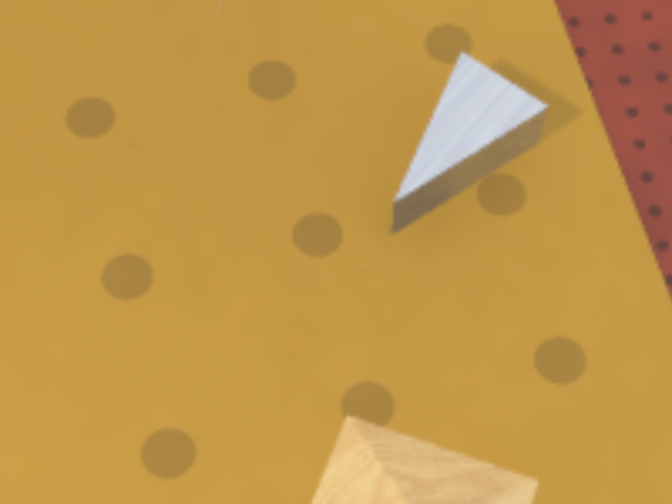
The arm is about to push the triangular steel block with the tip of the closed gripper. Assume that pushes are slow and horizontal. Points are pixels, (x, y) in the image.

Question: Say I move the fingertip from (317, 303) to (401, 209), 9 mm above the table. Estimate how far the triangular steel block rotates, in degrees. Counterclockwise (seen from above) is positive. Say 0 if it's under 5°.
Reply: 0
